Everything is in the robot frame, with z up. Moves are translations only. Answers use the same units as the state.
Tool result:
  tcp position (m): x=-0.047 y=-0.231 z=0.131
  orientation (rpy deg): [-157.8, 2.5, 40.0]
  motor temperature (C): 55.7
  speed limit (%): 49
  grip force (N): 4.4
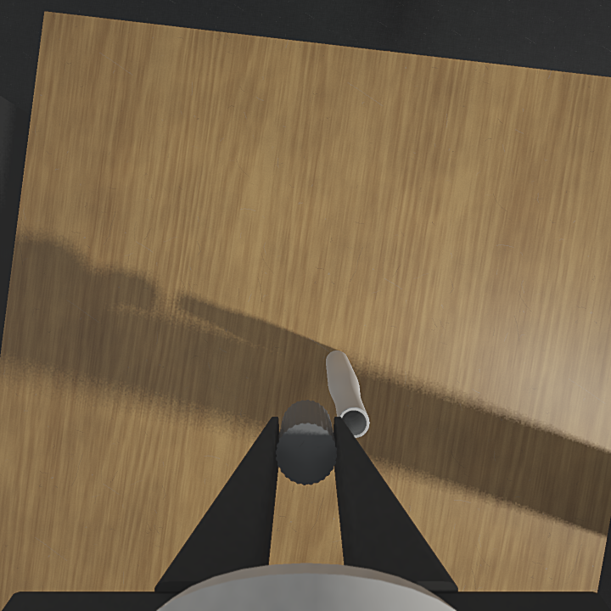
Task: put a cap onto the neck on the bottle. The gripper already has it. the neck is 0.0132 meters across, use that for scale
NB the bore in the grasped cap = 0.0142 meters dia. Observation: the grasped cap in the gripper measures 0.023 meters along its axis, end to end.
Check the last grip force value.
4.4 N
